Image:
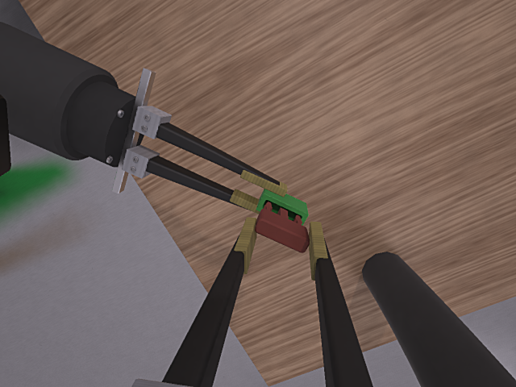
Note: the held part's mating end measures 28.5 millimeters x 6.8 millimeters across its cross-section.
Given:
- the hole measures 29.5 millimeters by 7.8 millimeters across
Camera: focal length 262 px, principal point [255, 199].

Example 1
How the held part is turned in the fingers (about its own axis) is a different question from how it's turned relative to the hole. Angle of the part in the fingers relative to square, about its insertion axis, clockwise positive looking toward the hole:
+23°

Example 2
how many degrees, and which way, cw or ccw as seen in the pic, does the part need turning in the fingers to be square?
23° ccw

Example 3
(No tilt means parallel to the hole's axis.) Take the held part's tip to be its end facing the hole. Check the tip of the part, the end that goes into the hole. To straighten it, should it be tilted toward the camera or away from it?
Toward the camera
